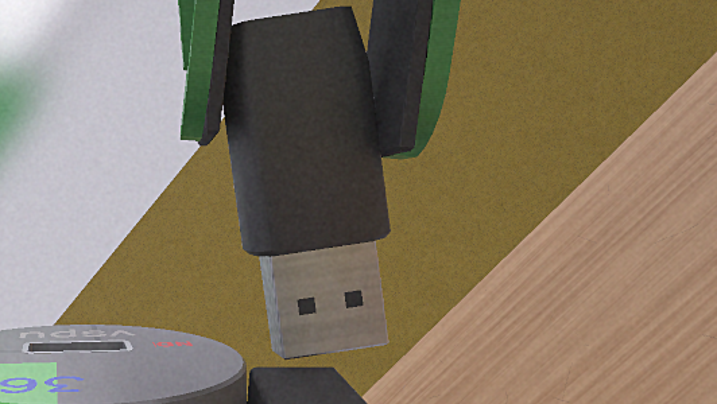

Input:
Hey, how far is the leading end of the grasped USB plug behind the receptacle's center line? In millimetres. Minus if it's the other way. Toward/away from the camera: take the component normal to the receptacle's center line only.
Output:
-4
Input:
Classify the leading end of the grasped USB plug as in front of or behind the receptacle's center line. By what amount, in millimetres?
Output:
4 mm in front
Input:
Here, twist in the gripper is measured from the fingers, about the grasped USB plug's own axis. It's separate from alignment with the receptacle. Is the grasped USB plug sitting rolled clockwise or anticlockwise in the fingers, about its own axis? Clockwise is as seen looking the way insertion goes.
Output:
anticlockwise
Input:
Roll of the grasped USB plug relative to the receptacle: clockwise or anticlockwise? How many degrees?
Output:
1° clockwise
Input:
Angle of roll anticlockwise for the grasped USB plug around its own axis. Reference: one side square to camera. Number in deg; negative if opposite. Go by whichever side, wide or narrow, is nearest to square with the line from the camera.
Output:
+19
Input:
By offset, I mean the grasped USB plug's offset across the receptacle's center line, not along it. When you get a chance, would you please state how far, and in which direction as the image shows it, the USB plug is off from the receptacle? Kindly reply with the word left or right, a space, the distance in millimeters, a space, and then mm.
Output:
right 30 mm
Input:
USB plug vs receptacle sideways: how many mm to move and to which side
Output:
30 mm, left
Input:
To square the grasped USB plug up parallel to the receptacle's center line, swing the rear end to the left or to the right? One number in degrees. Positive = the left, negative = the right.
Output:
-7
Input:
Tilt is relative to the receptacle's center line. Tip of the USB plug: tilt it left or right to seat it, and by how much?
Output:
Left by 7°
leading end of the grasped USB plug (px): (329, 348)
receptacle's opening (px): (77, 346)
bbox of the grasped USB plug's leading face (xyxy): [271, 336, 390, 360]
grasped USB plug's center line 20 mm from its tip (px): (306, 175)
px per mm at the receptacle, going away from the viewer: 2.2
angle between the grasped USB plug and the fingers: 14°
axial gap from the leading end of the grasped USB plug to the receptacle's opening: 1 mm
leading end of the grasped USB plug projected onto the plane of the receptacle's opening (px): (329, 359)
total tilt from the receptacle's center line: 8°
